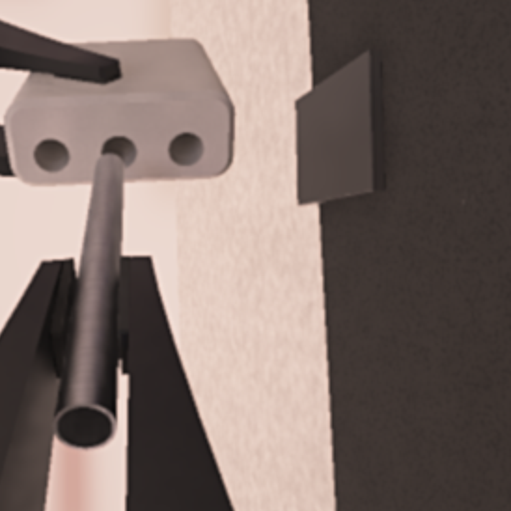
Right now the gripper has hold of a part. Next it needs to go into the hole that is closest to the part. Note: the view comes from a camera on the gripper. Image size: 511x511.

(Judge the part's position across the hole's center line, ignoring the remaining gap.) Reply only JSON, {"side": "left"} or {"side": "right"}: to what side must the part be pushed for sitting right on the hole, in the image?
{"side": "right"}

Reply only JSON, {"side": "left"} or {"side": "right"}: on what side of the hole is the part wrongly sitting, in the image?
{"side": "left"}

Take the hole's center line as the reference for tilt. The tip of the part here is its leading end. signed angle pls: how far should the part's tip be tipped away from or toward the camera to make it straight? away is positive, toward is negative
-3°

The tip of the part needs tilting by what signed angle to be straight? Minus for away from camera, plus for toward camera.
+3°

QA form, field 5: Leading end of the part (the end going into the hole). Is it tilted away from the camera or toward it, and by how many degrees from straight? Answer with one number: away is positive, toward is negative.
3°

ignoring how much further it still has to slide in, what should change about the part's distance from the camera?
make it farther

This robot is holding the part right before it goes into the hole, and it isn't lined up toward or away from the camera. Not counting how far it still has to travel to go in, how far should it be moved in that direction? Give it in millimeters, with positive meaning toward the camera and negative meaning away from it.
-0.7 mm
